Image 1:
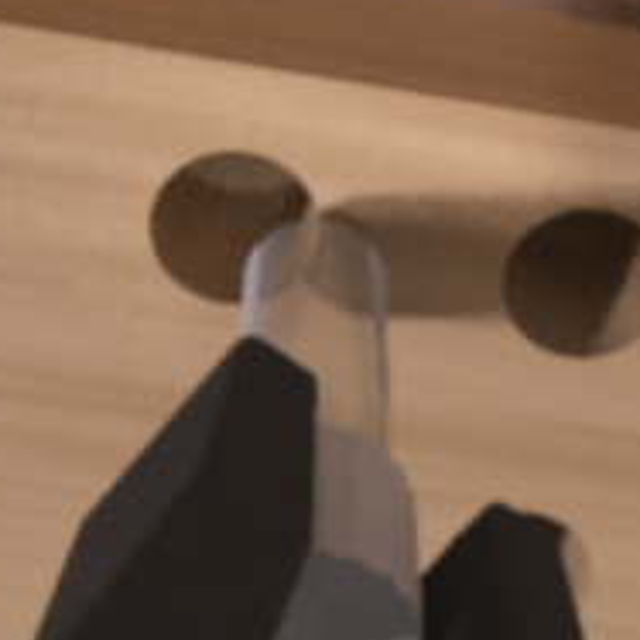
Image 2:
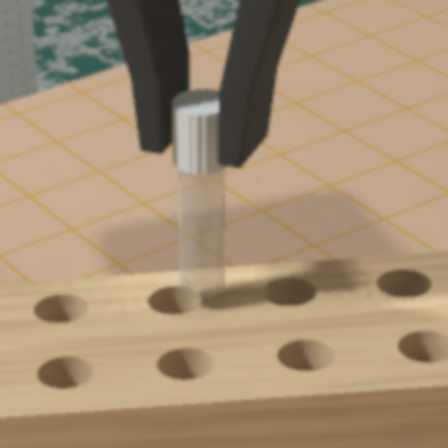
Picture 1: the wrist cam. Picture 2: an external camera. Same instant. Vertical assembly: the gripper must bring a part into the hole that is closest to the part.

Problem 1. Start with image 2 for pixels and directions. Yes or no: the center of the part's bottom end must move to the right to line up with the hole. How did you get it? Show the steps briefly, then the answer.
Tip at (202, 287), hole at (174, 300)
Gap along the axis ≈ 3.6 mm
Pushed straight in, it lands at (202, 300)
Its miss has a component of 27.6 px to the right
Scale that way ≈ 4.34 px/mm
Offset = 27.6 / 4.34 = 6.4 mm
So: No

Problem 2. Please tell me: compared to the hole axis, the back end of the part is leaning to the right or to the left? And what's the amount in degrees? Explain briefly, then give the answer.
Tip at (202, 287)
30 mm back along its center line: (202, 170)
If it were straight, that would be at (200, 170)
The difference has a component of 1.5 px to the right
At about 4.57 px/mm, that's 1.5 / 4.57 = 0.3 mm
Its back end leans asin(0.3 / 30) = 1° that way, so its tip points to the left
So: Right, 1 degree

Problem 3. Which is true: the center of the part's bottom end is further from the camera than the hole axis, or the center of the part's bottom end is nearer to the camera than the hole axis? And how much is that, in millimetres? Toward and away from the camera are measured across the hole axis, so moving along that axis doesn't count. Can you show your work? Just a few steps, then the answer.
Image 2: tip at (202, 287), hole at (174, 300)
Image 1: tip at (315, 277), hole at (234, 228)
Let g be the gap along the axis, d the offset away from image 2's camera, and s the offset to the right in image 2
s ≈ 6.4 mm
In image 2 it looks 2.7 mm out along the axis: 0.85 g + 0.53 d = 2.7
In image 1 it looks 2.8 mm out along the axis: 0.43 g - 0.9 d + 0.12 s = 2.8
Solving: g = 3.5 mm, d = -0.6 mm
So: Nearer, 0.6 mm
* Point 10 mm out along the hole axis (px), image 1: (227, 289)
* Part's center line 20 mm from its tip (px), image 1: (312, 413)
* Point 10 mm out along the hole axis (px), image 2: (173, 262)
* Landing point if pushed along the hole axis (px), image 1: (316, 255)

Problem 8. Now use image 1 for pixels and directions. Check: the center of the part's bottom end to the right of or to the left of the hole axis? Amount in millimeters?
Right, 6.2 mm

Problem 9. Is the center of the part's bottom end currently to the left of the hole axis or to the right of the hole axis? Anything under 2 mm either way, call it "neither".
Right
